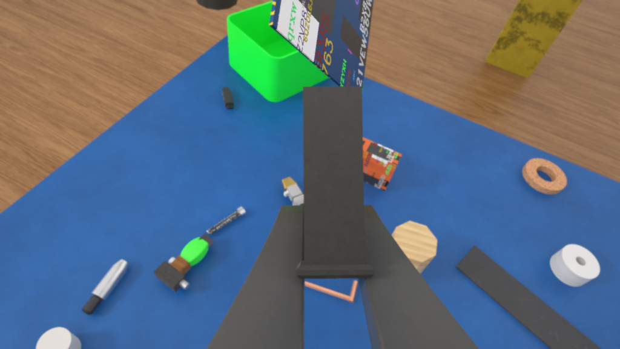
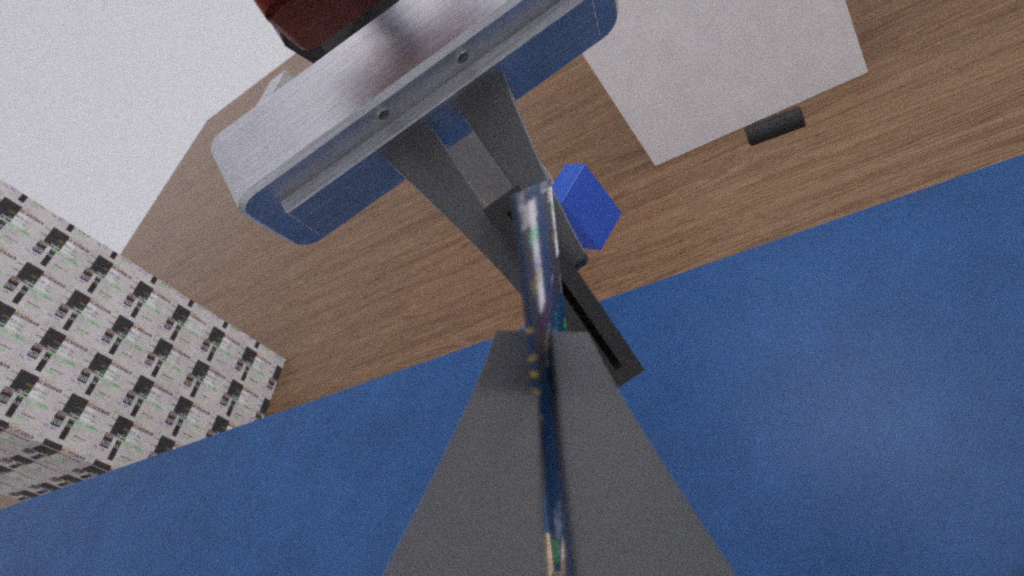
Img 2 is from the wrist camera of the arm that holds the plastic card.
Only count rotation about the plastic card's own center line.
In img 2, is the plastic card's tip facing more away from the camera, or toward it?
away
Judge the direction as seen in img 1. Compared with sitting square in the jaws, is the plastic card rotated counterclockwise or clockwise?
clockwise
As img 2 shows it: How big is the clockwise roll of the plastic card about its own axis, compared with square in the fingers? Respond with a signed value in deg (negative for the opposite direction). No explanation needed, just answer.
-8
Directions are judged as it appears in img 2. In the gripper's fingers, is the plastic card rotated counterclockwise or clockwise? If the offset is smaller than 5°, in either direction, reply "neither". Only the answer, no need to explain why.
counterclockwise
